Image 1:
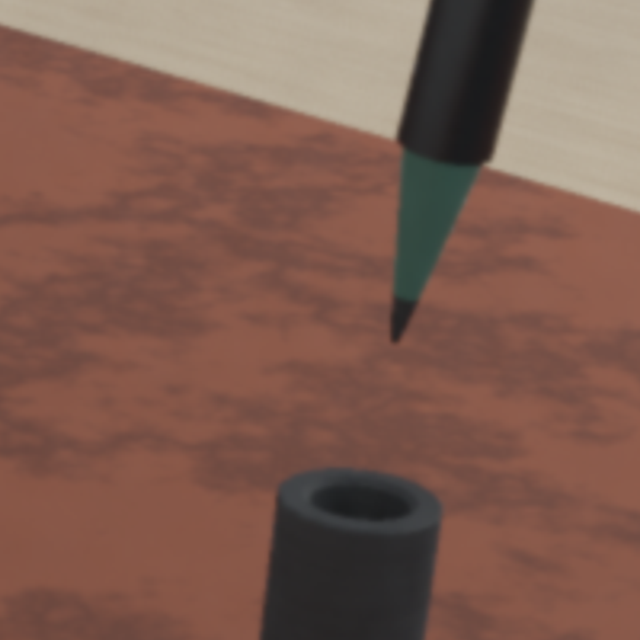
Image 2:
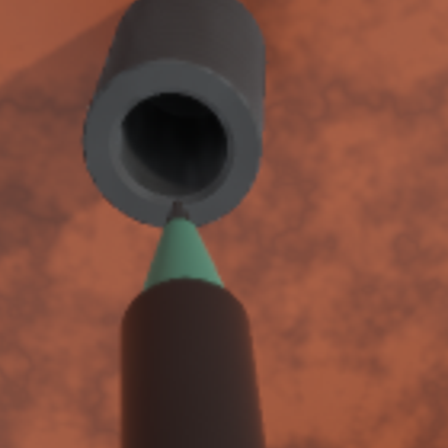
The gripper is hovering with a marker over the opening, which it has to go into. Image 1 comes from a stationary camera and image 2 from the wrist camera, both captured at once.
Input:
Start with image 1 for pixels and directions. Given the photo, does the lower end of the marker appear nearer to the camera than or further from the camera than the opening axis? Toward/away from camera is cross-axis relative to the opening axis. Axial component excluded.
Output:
Further

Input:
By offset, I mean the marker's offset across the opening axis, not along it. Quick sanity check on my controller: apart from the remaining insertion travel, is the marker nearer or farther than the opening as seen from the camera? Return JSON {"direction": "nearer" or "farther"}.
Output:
{"direction": "farther"}
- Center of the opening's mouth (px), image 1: (360, 498)
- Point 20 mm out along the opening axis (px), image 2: (160, 208)
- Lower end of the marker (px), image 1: (394, 341)
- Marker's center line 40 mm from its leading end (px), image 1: (468, 53)
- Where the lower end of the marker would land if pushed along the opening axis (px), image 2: (188, 139)
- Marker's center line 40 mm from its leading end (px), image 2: (190, 406)
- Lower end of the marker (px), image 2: (177, 205)

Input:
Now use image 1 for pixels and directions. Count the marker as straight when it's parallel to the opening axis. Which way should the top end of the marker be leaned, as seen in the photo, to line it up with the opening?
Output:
Left

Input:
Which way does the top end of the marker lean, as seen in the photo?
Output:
Right
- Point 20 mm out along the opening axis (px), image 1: (378, 357)

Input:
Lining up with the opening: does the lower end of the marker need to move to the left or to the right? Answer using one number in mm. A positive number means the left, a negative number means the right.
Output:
1.7

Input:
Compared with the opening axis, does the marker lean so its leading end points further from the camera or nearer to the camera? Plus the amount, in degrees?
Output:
Further, 4 deg

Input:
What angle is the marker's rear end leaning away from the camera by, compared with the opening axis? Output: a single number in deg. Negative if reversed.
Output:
-4
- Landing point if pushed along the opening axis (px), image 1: (373, 495)
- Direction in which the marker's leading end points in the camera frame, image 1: [-0.16, 0.85, 0.50]
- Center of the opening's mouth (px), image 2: (172, 148)
